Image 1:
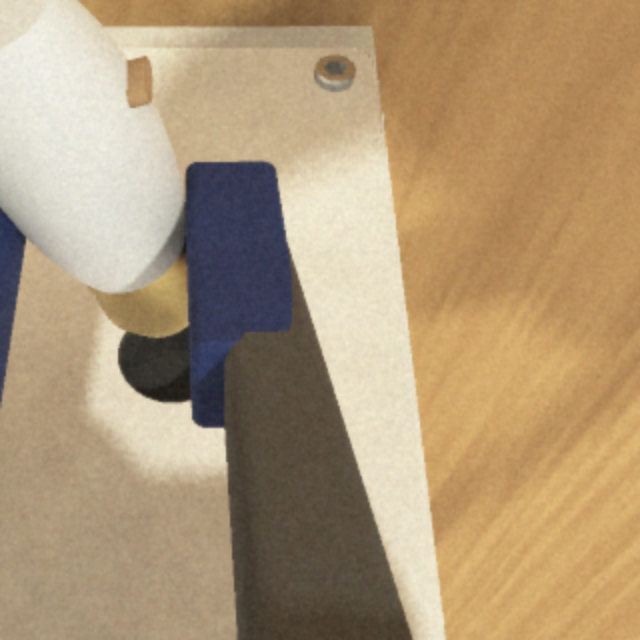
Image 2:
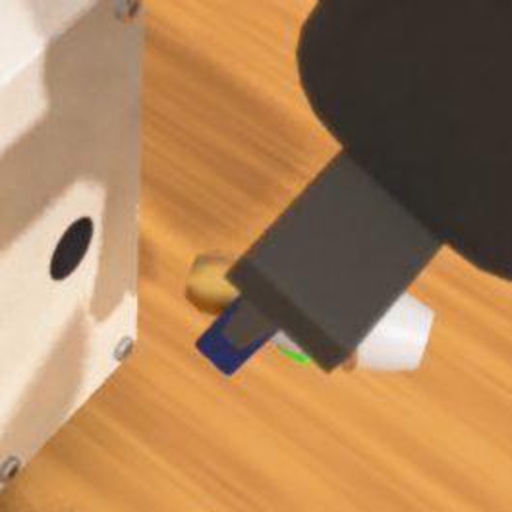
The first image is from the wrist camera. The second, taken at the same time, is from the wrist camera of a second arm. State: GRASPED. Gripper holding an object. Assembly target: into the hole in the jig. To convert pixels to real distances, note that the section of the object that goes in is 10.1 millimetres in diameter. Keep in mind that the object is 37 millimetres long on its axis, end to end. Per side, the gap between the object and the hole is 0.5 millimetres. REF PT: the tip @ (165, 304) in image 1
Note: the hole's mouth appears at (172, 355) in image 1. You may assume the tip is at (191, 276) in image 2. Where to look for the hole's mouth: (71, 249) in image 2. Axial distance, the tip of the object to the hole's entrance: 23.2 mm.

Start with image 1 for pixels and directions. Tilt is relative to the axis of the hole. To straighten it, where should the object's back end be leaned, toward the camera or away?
It should be leaned toward the camera.
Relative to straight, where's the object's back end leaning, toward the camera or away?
It's leaning away from the camera.
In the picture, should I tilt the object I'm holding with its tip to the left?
Yes
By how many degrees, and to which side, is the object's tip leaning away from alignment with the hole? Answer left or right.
19 degrees, right
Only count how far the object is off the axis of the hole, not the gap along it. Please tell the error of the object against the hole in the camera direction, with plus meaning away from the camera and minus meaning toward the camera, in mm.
-8.7 mm
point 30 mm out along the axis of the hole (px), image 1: (172, 182)
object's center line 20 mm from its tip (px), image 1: (83, 165)
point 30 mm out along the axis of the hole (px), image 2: (220, 334)
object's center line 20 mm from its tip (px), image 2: (315, 310)
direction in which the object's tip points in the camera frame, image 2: [-0.95, -0.28, 0.14]
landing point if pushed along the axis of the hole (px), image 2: (73, 209)
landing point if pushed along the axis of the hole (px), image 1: (166, 425)
